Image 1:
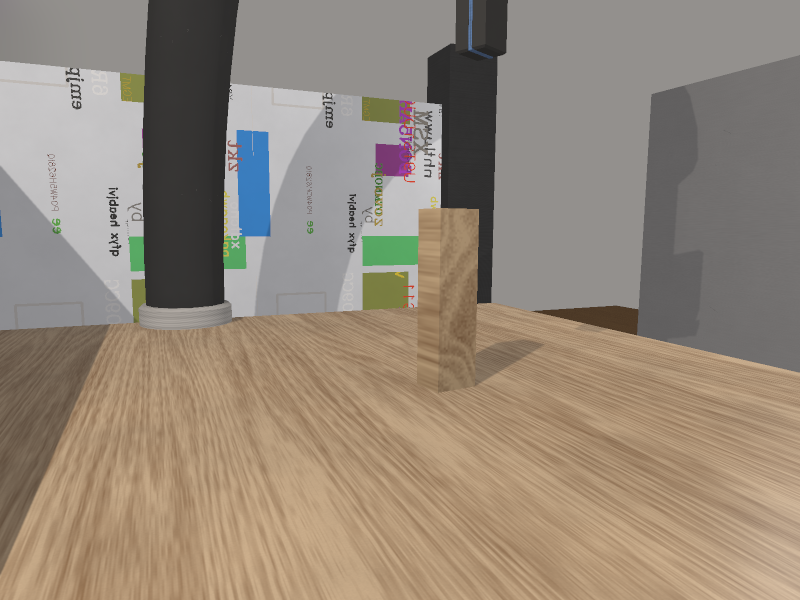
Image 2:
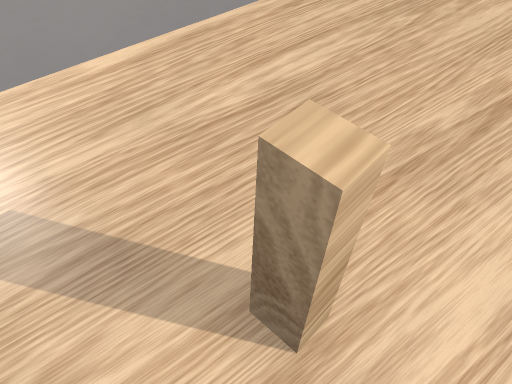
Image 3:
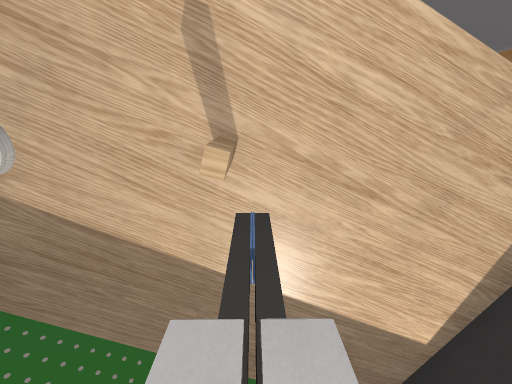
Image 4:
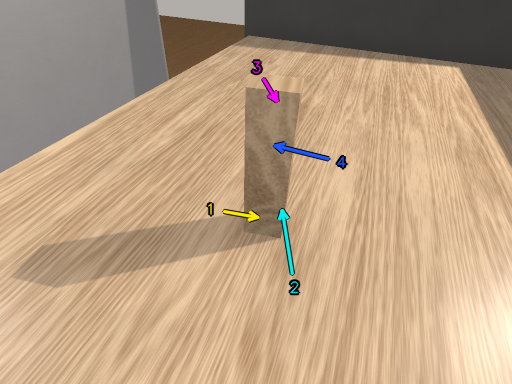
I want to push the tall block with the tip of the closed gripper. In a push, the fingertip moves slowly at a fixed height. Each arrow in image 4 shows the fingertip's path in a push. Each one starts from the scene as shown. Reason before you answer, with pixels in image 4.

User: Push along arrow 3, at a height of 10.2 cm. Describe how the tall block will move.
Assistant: Center of mass: [269, 166]
Path: [263, 79] to [276, 100]
The push is 10.2 cm up, and the edge of the base is 1.3 cm past the center of mass.
Tipping takes table friction over about 0.1, and most tables have more.
Answer: It starts to tip over.

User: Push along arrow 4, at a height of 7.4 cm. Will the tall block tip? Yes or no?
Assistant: Center of mass: [269, 166]
Path: [328, 158] to [275, 145]
The push is 7.4 cm up, and the edge of the base is 1.6 cm past the center of mass.
Tipping takes table friction over about 0.2, and most tables have more.
Answer: Yes
